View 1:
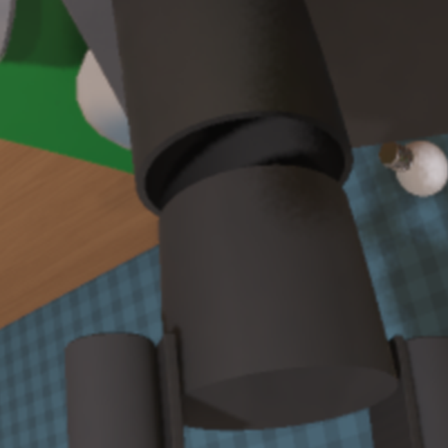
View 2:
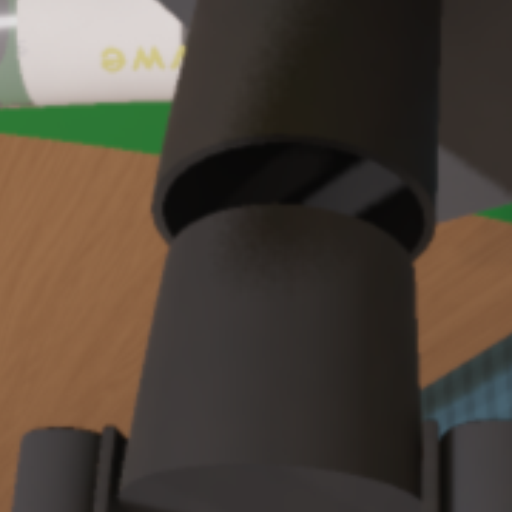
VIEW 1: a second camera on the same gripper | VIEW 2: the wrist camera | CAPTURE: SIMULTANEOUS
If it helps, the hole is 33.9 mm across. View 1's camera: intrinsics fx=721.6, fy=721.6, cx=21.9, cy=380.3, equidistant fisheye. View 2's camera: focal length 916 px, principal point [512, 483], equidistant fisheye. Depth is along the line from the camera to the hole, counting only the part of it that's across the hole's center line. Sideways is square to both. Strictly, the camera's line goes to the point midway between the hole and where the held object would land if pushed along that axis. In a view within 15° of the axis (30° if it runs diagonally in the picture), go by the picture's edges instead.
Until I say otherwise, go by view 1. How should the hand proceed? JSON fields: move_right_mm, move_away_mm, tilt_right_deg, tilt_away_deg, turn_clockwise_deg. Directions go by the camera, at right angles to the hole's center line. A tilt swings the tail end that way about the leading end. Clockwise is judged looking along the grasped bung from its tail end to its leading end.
{"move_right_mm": -0.1, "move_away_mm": -0.3, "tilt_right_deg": 0, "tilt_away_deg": 0, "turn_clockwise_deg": 0}
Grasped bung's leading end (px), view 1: [253, 218]
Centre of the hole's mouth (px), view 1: [245, 178]
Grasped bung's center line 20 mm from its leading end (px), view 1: [272, 336]
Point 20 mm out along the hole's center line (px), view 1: [265, 289]
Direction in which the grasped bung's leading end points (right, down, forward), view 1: [-0.02, -0.96, 0.29]
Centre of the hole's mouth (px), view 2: [292, 223]
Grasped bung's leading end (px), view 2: [290, 274]
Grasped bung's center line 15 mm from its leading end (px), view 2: [280, 385]
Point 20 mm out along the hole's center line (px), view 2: [280, 365]
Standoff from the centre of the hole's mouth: 8 mm
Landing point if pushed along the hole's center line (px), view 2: [294, 224]
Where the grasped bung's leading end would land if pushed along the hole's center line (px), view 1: [246, 179]
